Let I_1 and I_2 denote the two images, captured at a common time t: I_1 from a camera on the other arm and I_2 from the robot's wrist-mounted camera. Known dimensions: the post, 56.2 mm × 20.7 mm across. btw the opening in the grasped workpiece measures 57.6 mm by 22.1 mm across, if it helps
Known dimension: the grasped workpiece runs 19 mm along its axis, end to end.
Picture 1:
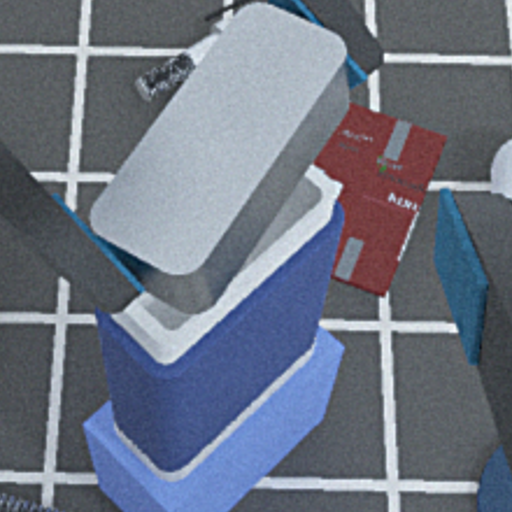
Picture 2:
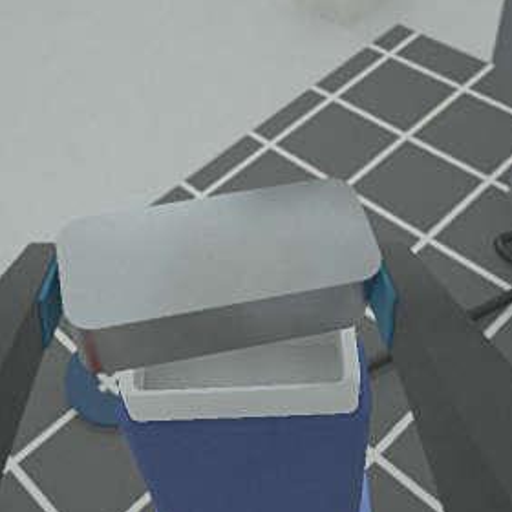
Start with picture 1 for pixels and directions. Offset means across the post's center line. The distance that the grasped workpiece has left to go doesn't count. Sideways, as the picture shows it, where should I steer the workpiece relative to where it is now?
Further left
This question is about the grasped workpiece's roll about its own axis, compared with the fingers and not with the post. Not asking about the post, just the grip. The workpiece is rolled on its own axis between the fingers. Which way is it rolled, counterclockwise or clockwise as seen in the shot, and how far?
Counterclockwise, 12°
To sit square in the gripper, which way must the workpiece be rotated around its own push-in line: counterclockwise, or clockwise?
It must be rotated clockwise, by 12 degrees.
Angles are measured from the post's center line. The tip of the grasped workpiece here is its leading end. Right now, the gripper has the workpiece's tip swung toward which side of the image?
Right
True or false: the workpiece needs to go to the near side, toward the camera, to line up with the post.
True
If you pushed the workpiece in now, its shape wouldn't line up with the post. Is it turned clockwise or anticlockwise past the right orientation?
It's turned anticlockwise past it.
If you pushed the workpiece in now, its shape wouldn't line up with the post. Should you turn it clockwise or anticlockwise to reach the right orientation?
Turn it clockwise.
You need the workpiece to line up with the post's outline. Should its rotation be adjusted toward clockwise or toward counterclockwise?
It should be adjusted toward clockwise.
